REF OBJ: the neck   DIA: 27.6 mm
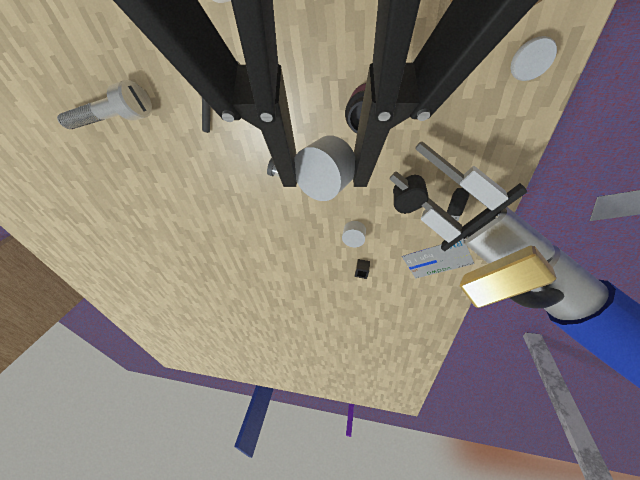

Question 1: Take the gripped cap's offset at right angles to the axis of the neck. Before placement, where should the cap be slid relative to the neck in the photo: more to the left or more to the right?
It should be slid more to the right.
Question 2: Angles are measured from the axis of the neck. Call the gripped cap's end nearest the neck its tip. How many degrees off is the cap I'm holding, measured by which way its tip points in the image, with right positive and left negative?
19°
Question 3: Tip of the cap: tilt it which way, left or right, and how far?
19° to the left
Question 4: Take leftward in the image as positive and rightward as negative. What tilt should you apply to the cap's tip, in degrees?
19°
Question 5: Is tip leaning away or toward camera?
toward
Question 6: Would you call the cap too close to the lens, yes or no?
No
